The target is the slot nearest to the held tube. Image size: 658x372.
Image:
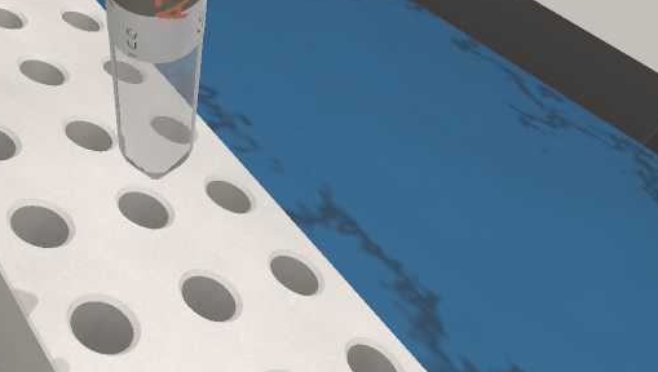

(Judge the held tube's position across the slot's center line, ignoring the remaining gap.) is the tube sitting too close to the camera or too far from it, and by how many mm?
too close to the camera, 1.5 mm

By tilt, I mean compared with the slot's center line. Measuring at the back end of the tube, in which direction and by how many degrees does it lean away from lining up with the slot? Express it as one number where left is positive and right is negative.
+11.2°

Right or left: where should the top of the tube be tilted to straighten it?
right

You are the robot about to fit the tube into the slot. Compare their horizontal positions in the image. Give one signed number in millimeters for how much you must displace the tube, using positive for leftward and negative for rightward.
-3.2 mm

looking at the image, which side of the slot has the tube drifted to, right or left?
left

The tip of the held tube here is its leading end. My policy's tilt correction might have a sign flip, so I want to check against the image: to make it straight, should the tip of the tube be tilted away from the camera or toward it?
The tip should be tilted toward the camera.
